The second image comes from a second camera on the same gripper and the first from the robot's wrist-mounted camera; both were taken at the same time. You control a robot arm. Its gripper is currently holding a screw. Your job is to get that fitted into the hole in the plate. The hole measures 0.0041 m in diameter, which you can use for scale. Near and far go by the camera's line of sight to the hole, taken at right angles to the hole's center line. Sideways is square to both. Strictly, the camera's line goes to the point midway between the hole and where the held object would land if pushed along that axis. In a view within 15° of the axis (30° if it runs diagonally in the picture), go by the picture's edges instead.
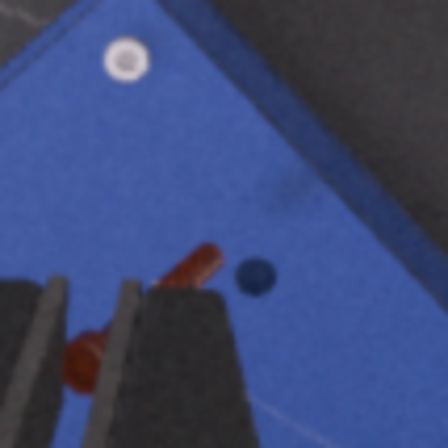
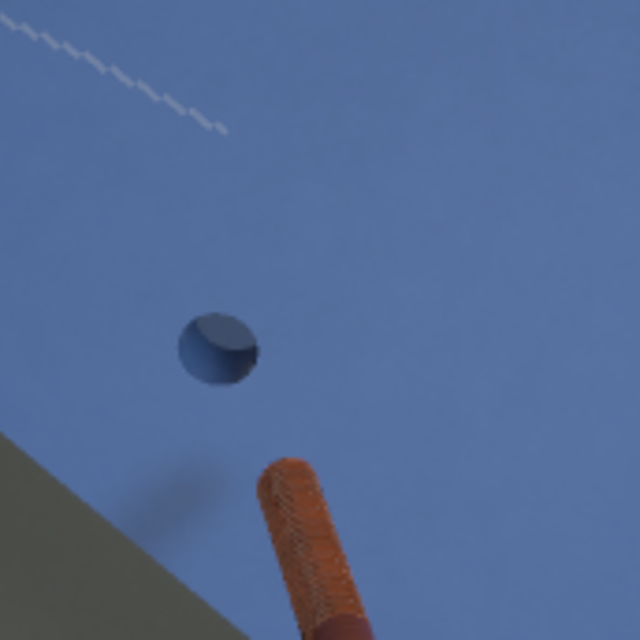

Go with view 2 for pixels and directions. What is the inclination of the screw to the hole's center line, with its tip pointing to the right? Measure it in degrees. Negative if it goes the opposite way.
-20
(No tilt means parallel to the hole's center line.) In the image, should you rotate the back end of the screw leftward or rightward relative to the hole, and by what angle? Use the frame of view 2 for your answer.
Leftward, 20°
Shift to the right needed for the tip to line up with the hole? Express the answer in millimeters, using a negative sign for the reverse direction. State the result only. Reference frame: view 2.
-5.6
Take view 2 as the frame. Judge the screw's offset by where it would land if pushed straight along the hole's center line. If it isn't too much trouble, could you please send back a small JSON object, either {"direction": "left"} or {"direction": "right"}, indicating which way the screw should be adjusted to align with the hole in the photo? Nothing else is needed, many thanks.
{"direction": "left"}
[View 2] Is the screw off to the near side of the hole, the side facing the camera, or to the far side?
far
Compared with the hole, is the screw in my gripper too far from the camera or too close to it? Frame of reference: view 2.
It's too far from the camera.
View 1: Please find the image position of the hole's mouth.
x=255, y=277
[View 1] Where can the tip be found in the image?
x=210, y=256
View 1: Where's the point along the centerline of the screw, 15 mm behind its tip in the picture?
x=137, y=320
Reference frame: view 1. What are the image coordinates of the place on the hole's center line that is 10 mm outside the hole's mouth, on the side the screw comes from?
x=253, y=323
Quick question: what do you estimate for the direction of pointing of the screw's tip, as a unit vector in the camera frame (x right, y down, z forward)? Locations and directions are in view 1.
[0.34, -0.15, 0.93]
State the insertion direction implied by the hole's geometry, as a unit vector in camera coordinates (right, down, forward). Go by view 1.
[-0.02, -0.19, 0.98]
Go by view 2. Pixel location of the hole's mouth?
x=217, y=349
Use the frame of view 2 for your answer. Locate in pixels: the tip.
x=286, y=483
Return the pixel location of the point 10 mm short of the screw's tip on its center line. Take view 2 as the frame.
x=325, y=599
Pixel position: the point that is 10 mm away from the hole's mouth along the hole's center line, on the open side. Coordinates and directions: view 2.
x=169, y=456
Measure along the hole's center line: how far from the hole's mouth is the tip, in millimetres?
5.4 mm
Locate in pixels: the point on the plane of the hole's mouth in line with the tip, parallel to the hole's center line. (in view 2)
x=307, y=424
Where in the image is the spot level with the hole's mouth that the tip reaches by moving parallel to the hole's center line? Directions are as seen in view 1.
x=212, y=233
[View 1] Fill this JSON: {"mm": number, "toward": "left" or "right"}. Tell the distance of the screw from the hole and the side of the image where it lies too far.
{"mm": 4.4, "toward": "left"}
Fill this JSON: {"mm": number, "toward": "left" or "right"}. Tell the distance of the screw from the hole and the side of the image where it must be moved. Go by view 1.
{"mm": 4.4, "toward": "right"}
